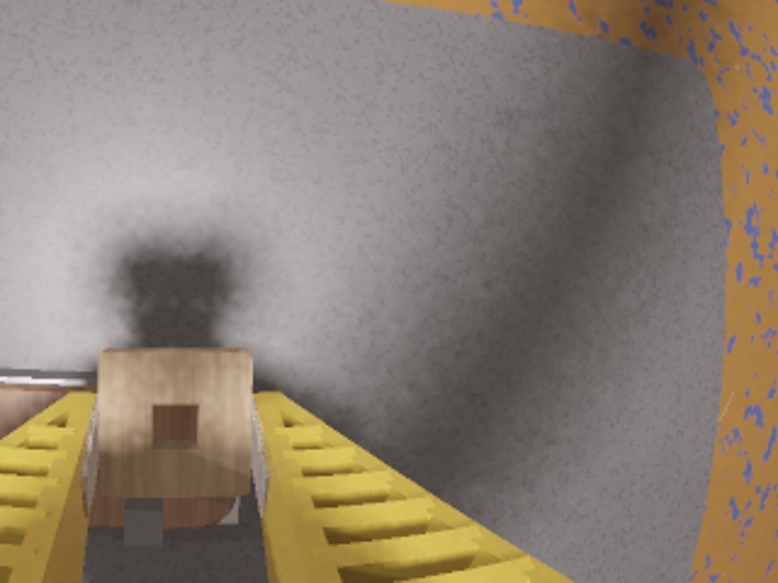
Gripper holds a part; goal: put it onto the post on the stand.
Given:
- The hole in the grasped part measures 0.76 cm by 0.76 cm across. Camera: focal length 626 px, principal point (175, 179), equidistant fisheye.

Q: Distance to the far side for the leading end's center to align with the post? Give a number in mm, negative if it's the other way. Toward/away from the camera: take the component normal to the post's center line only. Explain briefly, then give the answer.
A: Leading end at (174, 418), post at (143, 528)
Gap along the axis ≈ 2.6 mm
Pushed straight on, it lands at (174, 415)
Its miss has a component of 112.2 px to the near side
Scale that way ≈ 5.19 px/mm
Offset = 112.2 / 5.19 = 21.6 mm
Final answer: 21.6
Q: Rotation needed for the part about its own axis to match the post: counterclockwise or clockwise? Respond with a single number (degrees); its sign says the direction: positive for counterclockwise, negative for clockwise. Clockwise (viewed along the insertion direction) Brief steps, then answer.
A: Across its leading end, its midline runs from (102, 417) to (246, 417)
Matched to the post, that would run from (102, 417) to (246, 417)
So it's rolled about 0°
Final answer: 0
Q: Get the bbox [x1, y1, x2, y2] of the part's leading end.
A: [101, 347, 246, 484]
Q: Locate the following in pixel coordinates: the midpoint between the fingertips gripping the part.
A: (175, 413)
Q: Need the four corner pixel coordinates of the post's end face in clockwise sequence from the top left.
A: (123, 510), (163, 510), (163, 545), (124, 545)
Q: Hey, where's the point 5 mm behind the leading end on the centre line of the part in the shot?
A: (175, 425)
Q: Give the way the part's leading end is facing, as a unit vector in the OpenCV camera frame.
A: [-0.02, 0.16, 0.99]
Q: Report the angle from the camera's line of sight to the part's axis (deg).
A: 13
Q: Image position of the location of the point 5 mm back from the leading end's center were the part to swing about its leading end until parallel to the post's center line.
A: (175, 425)
